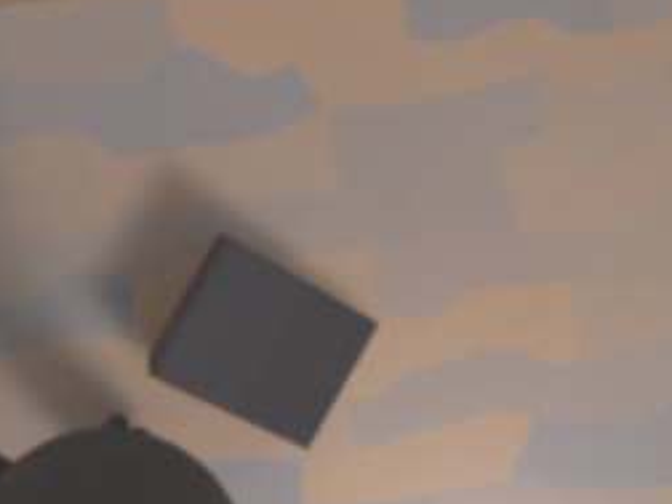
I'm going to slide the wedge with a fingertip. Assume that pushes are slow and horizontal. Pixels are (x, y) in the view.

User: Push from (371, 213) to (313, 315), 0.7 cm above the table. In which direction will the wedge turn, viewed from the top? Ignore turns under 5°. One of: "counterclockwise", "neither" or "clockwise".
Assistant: clockwise
